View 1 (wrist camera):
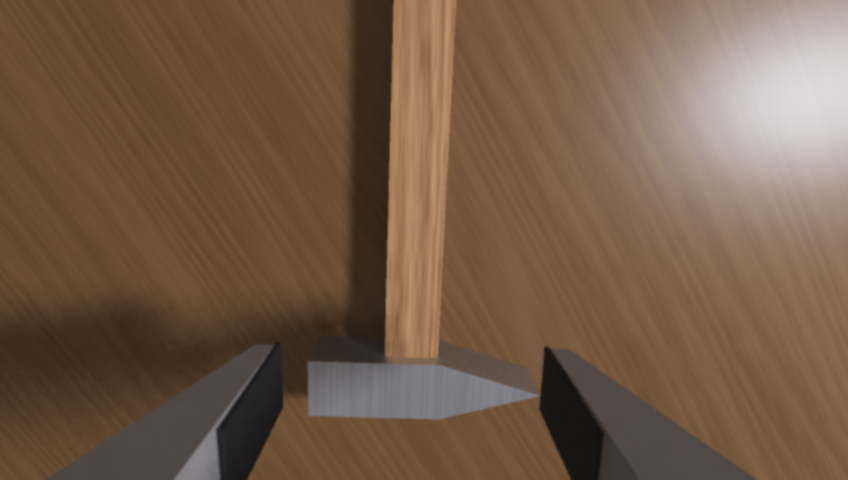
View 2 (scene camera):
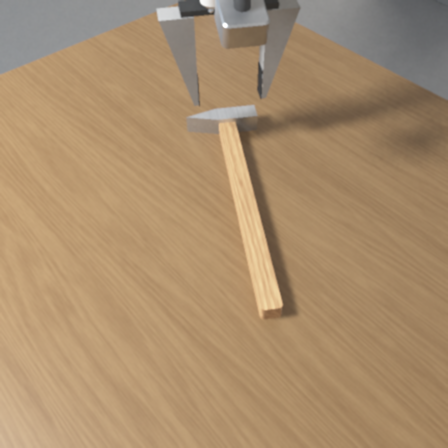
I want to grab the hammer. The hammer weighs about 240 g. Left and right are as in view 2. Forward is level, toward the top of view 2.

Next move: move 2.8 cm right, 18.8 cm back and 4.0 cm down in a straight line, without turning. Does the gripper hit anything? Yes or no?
No
